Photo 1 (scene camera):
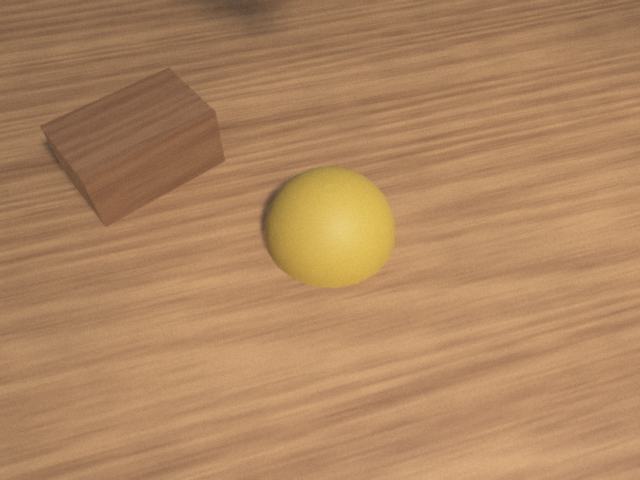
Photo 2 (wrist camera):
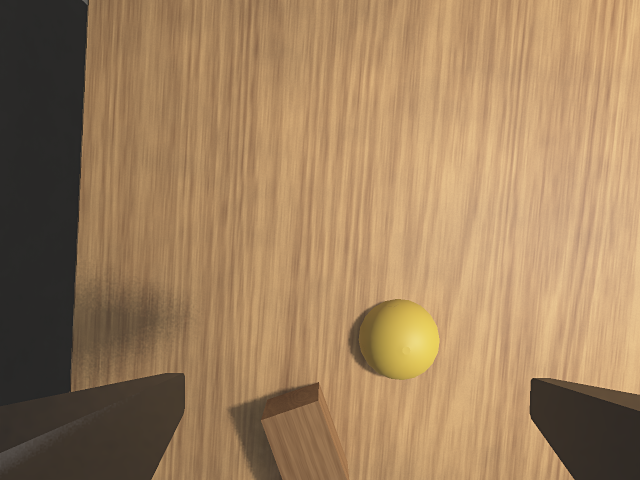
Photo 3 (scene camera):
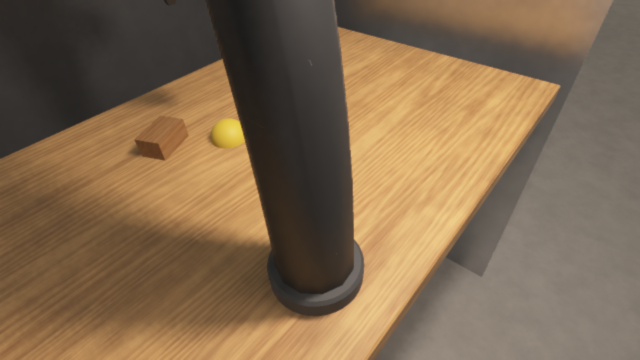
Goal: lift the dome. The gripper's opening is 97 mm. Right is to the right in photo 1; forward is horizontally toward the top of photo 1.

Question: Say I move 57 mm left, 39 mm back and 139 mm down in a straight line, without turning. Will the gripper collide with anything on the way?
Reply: Yes.
